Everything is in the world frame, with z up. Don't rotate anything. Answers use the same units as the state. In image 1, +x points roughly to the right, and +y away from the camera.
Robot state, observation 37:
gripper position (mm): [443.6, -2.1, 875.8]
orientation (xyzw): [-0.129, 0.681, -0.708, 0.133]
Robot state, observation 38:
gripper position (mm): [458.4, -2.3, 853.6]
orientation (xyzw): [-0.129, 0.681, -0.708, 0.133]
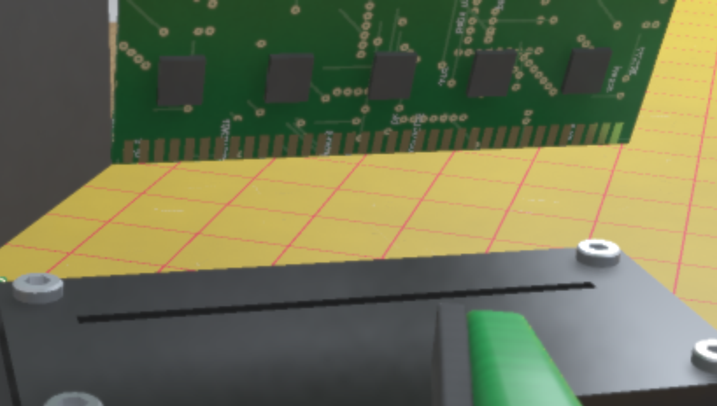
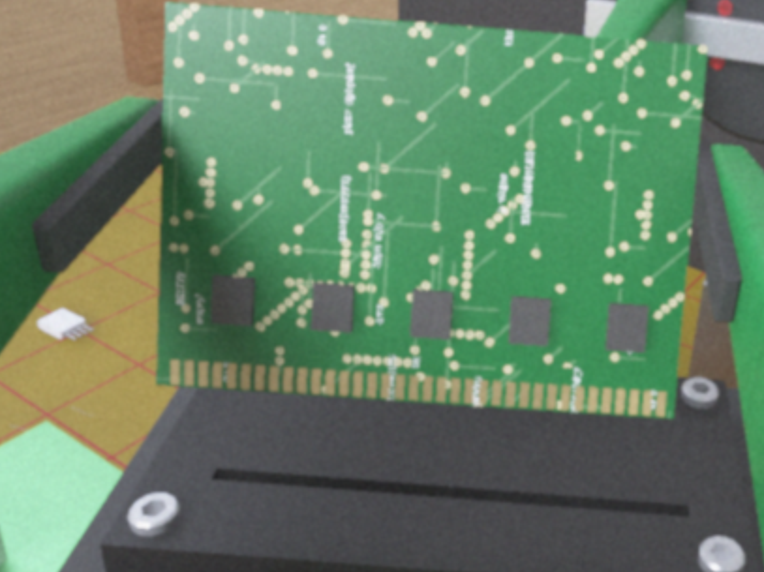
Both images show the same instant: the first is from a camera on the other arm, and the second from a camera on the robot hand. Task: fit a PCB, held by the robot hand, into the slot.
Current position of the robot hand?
[458.4, -2.3, 853.6]
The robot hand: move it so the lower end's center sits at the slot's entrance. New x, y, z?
[454.9, -7.2, 832.9]
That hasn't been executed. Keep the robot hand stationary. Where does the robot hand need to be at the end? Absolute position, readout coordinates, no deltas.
[458.4, -2.3, 853.6]
